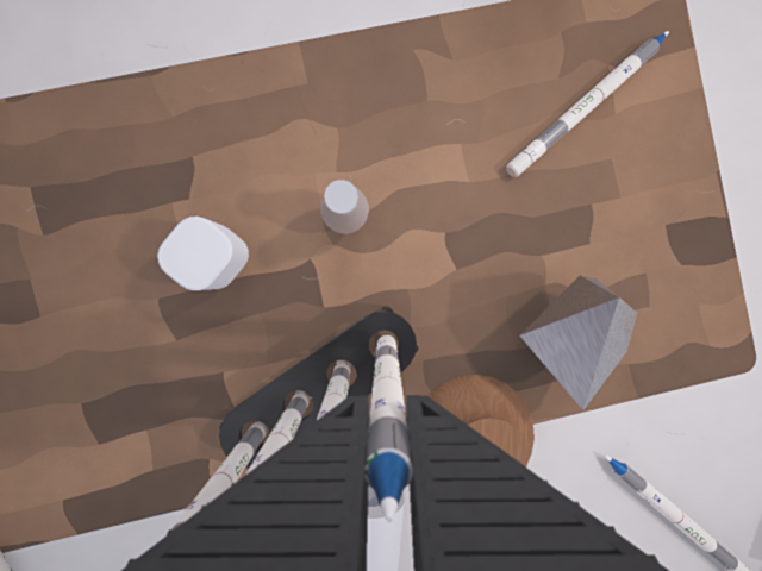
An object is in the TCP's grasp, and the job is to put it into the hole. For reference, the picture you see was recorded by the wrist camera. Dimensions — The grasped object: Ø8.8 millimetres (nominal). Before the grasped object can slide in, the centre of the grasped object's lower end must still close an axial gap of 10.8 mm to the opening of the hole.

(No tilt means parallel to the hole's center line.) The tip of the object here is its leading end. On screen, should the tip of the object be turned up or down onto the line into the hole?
down
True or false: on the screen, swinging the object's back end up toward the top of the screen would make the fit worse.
False
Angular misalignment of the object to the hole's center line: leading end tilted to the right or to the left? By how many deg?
3° right
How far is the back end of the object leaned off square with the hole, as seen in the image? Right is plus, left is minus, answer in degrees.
-3°
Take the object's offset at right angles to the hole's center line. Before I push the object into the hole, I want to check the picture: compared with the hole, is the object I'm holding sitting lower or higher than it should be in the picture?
higher
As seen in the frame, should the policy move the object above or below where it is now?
Below
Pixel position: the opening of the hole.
(384, 345)
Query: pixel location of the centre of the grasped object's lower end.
(386, 344)
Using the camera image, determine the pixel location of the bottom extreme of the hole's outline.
(384, 360)
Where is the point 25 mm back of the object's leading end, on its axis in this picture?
(386, 357)
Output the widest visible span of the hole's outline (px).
30
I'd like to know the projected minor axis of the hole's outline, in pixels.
30
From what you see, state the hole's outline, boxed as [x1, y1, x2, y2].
[368, 330, 399, 360]
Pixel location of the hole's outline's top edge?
(384, 330)
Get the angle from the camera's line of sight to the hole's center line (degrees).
11
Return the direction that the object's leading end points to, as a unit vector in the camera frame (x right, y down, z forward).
[0.01, -0.06, 1.00]
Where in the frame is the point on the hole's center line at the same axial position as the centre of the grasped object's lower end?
(385, 349)
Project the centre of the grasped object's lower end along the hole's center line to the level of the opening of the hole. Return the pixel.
(385, 340)
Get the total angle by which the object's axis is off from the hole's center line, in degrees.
4
